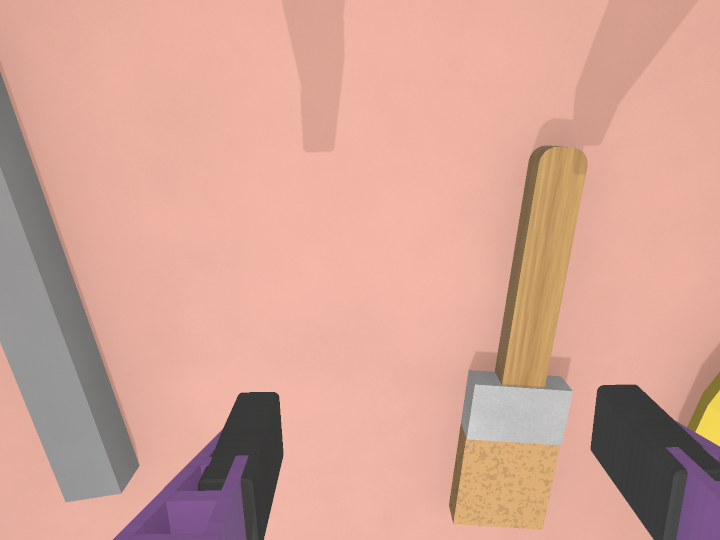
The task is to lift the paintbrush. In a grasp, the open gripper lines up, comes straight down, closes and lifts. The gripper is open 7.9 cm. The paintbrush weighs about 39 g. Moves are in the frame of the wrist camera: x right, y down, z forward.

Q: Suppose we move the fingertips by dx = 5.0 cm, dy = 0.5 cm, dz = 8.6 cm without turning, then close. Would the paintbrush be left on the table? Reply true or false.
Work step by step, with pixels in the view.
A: Open fingertips: [431, 375] and [618, 371]
Their height above the table: 0.7 cm
Way in: clear.
The fingers overlap it by 0.6 cm from their tips.
Width at the pads: 4.0 cm
Once gripped, the pads press on it head-on.
Weight: about 39 g
Center of mass: [518, 382], 0.3 cm horizontally from the middle of where it's gripped
The pads can hold that.
Answer: false
